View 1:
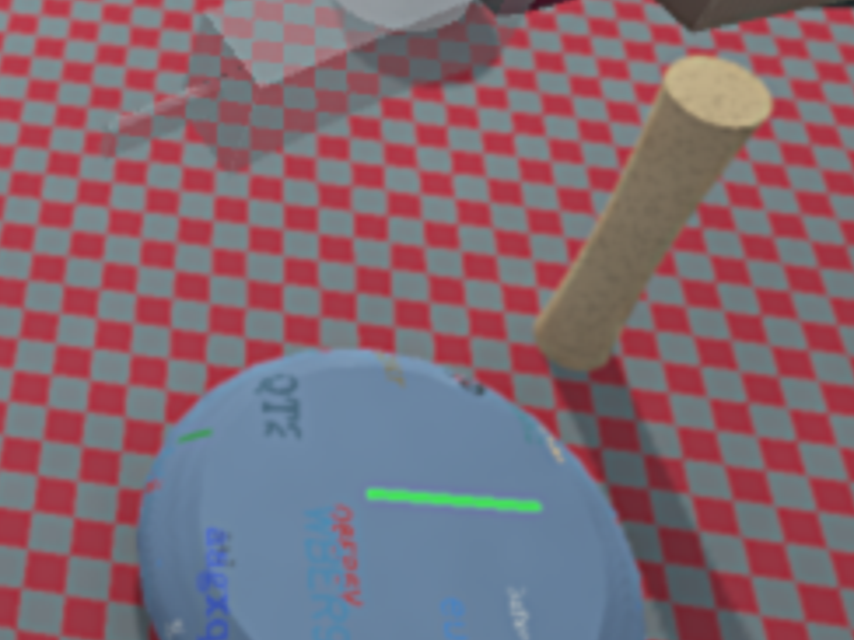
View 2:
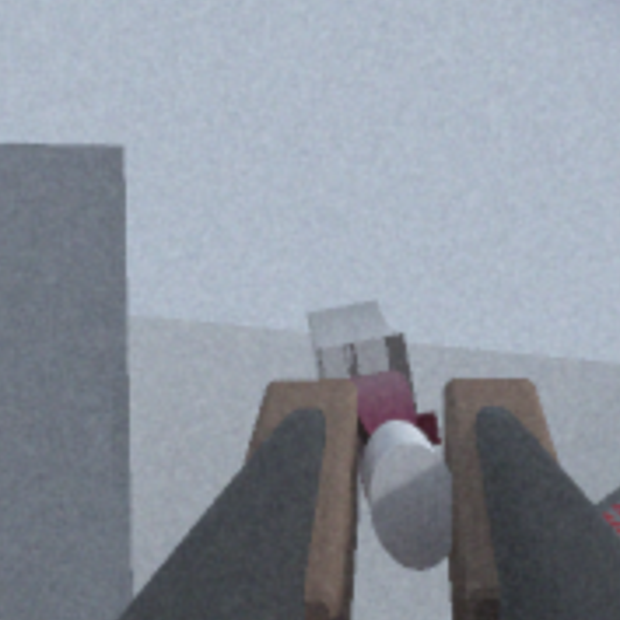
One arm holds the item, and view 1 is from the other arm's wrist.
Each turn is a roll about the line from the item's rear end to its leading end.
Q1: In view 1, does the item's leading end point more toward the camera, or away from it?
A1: Toward

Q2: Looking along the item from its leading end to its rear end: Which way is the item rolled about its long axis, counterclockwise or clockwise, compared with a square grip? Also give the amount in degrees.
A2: 10° clockwise
